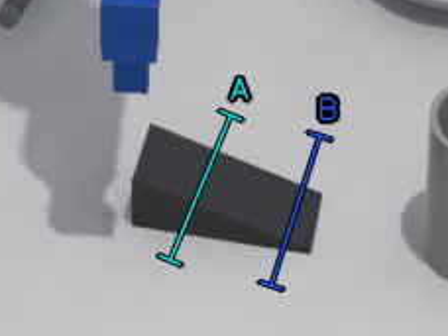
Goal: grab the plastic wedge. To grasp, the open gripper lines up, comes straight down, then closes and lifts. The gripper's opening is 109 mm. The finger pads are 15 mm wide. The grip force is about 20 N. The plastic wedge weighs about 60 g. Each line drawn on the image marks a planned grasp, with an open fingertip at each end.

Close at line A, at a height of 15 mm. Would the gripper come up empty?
No
